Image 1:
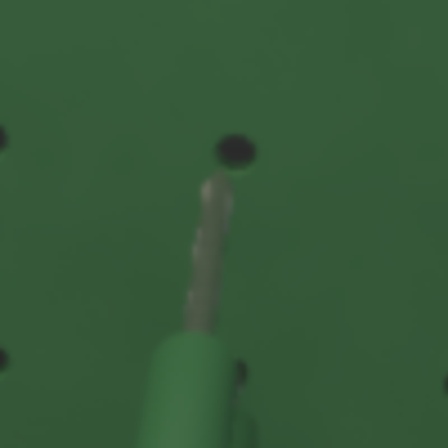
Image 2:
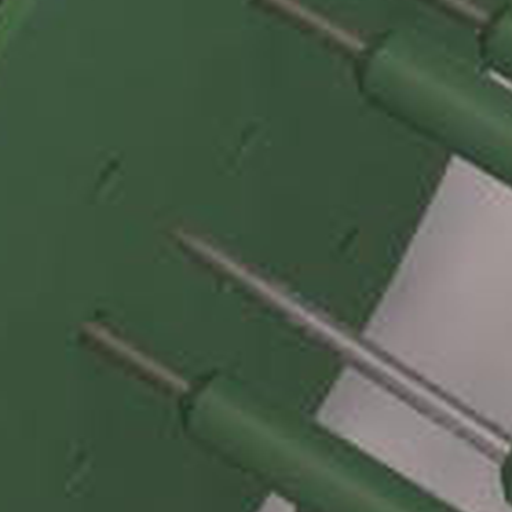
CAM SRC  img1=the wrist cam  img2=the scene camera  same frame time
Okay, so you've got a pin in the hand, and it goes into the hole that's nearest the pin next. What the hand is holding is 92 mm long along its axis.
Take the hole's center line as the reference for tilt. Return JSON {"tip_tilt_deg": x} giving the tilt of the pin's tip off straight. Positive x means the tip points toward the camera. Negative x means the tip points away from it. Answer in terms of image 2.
{"tip_tilt_deg": 3}
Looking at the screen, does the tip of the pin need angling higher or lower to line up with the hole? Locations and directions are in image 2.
Lower
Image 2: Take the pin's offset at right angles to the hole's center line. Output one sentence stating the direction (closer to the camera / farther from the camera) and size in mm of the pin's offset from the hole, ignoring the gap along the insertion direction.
The pin is 1.5 mm closer to the camera.
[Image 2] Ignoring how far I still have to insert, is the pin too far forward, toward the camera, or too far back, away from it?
It's too far forward.
